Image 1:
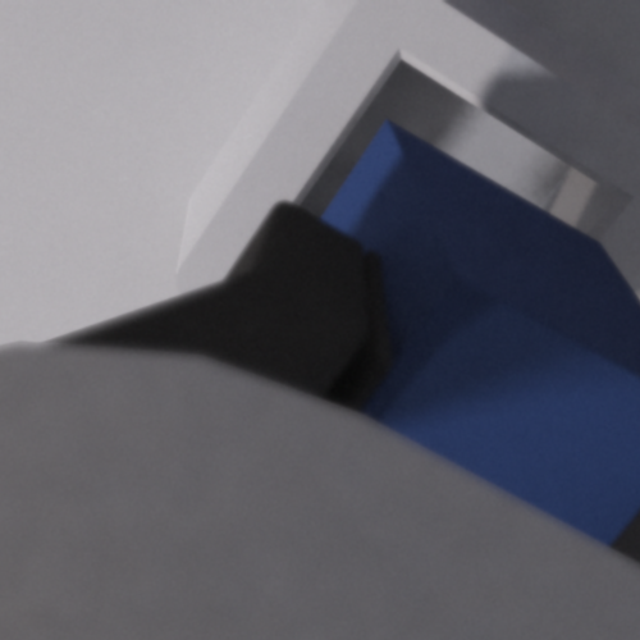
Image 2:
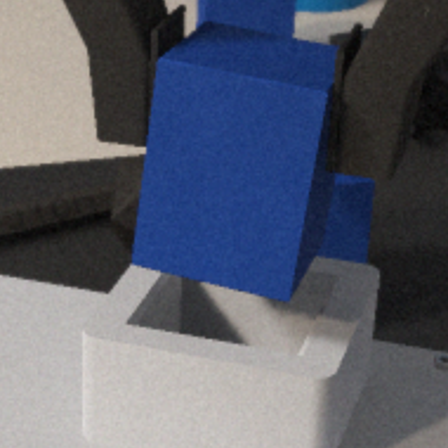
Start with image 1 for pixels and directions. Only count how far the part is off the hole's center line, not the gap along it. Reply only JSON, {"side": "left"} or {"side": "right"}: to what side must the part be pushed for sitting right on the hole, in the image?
{"side": "right"}

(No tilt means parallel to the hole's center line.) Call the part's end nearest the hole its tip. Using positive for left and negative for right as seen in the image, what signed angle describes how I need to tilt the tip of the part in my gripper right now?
-6°

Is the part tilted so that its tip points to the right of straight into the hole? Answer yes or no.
no

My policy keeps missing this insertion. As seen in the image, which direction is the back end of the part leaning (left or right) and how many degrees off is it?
Right, 6 degrees

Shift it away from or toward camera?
Toward
